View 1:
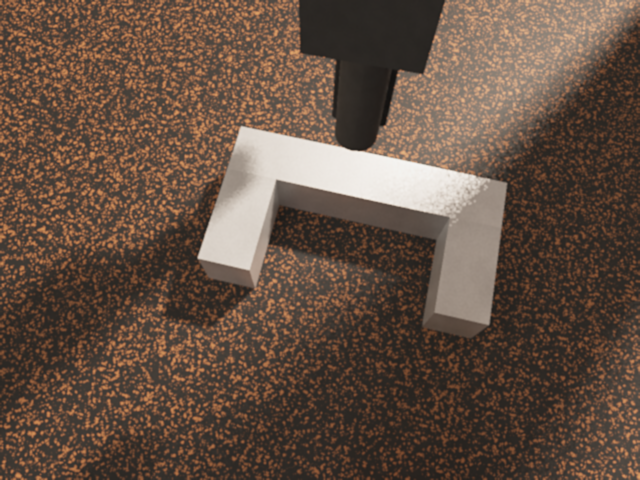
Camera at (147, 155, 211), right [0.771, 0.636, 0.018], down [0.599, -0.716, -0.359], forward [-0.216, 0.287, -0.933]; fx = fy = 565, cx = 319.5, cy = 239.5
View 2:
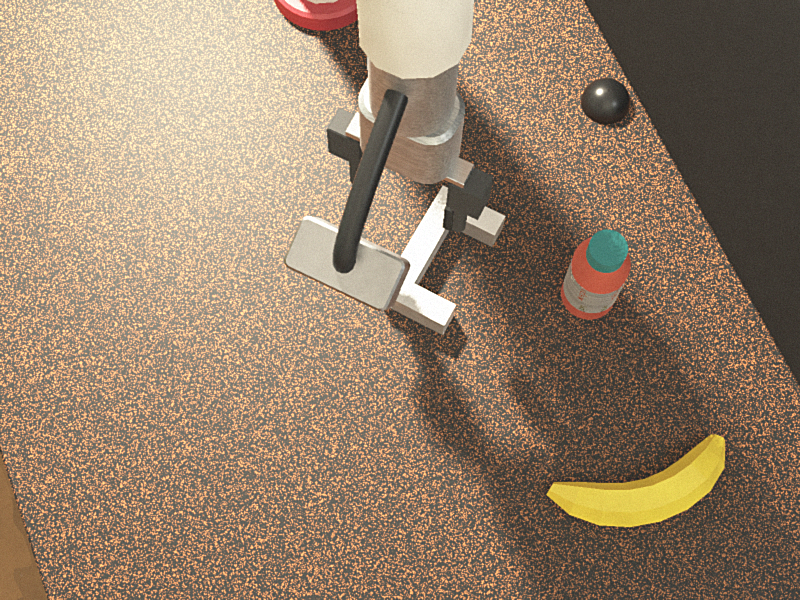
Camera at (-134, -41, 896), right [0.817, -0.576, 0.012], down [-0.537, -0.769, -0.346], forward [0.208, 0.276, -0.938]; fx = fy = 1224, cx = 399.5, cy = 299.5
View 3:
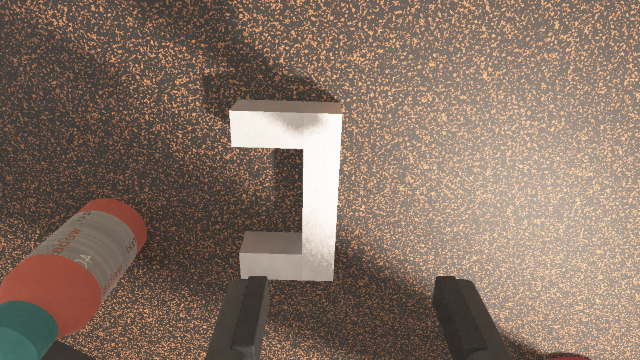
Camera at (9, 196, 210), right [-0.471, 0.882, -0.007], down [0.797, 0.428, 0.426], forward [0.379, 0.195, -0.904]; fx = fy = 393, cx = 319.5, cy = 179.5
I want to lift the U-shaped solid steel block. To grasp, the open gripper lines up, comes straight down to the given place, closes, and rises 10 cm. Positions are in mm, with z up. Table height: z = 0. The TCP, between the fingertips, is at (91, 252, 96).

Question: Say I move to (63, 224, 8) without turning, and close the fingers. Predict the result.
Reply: A finger hits the U-shaped solid steel block on the way in.

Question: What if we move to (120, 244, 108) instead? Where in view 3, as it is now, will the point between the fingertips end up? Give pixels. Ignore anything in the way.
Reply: (295, 356)

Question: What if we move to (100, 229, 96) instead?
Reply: (285, 282)

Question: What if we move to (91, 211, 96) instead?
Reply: (250, 245)

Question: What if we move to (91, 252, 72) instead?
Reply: (347, 251)

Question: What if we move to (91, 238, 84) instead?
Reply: (319, 255)

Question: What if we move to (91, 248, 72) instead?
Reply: (339, 248)
